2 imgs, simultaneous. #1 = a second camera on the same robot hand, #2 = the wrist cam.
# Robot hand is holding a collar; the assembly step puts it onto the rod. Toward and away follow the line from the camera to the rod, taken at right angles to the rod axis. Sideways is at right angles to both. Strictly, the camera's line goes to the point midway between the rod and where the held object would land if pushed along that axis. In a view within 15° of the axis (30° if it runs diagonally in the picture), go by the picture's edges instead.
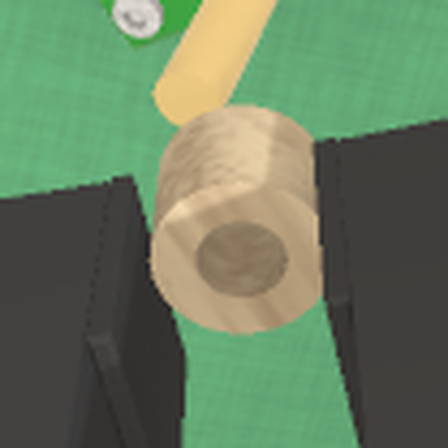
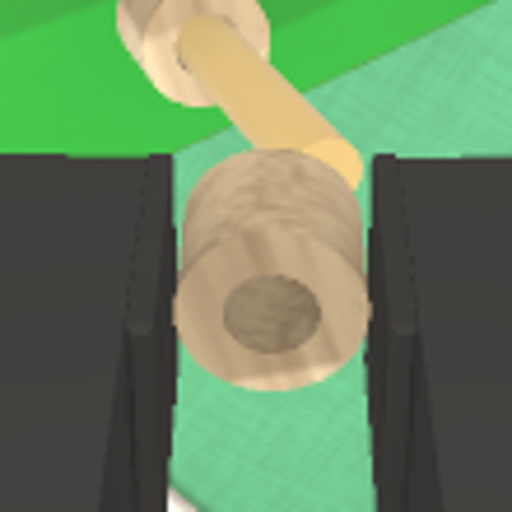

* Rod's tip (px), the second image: (326, 173)
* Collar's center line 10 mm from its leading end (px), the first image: (241, 242)

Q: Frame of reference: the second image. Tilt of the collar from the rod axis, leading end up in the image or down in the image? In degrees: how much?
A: Up, 7°

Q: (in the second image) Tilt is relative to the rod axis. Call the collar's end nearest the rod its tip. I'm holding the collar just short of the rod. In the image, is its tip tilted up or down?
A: Up
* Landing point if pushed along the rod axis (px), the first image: (274, 107)

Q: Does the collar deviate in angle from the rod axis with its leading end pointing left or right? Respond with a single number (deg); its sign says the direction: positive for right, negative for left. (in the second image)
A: 18

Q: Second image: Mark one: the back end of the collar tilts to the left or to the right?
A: left
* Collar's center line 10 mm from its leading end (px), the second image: (271, 295)
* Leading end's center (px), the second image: (272, 223)
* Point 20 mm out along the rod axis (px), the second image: (419, 271)

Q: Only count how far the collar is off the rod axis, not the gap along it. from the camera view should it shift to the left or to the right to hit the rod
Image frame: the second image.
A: to the right

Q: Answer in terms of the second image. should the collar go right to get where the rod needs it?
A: yes
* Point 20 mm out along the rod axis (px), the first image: (108, 249)
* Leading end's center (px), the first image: (242, 177)
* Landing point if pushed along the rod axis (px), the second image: (235, 177)
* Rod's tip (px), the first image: (187, 101)
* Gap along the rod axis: 9.7 mm

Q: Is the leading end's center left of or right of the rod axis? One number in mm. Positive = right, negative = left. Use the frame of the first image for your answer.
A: 7.1

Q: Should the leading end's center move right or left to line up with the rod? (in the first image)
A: Left
